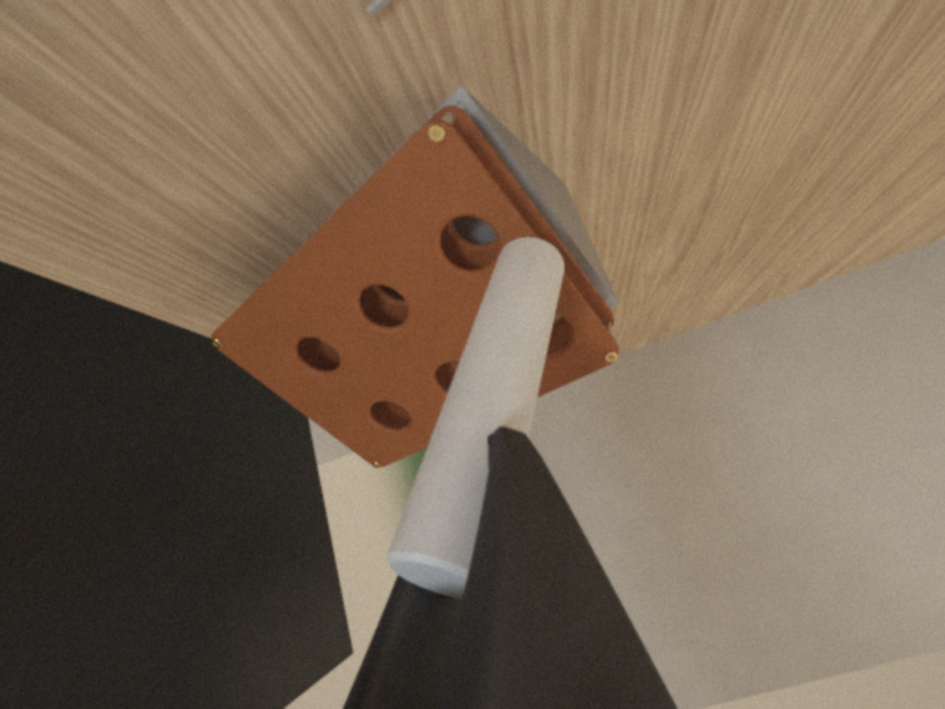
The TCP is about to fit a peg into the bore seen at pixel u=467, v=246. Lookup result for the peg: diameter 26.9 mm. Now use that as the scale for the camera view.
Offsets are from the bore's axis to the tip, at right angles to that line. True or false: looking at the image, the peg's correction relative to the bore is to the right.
False

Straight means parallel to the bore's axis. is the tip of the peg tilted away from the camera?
no

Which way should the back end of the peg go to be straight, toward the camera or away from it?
Toward the camera, by 11°.

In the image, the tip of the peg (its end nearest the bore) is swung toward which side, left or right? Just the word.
right

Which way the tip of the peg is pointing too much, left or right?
It points too much to the right.

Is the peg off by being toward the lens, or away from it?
Toward the lens, 10.8 mm.

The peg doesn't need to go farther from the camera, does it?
Yes, it does.

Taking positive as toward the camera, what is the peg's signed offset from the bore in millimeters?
+10.8 mm
